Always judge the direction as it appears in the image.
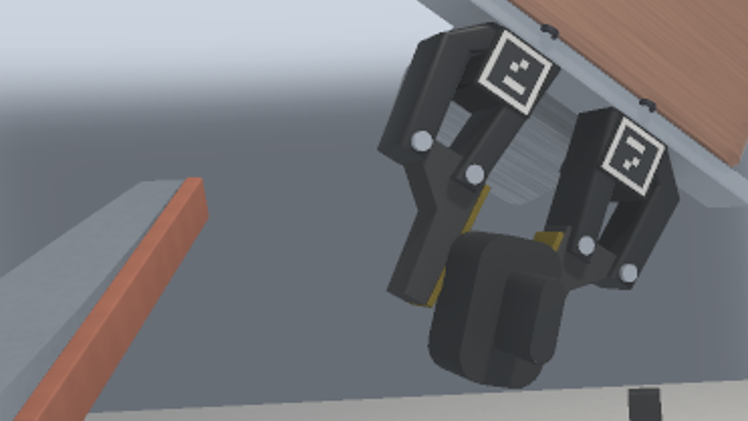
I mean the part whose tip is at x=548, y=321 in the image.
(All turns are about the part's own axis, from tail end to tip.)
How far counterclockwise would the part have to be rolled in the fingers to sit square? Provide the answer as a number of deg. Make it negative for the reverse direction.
-16.8
